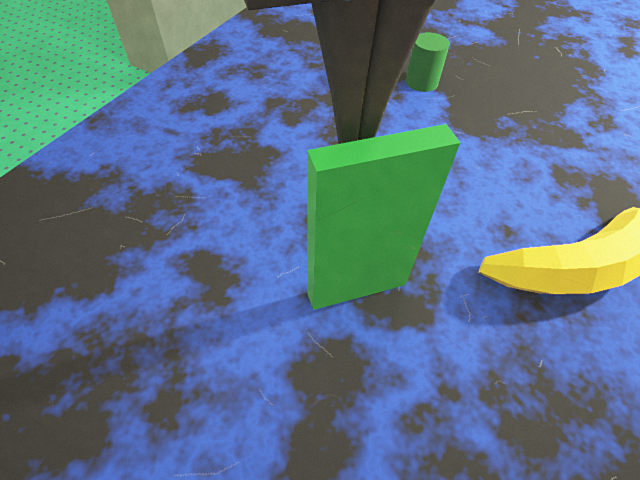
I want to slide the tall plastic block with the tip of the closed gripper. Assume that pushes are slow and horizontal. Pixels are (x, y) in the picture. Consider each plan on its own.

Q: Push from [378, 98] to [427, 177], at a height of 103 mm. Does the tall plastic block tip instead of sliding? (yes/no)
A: yes

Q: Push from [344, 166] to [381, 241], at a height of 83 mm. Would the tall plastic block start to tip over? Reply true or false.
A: true
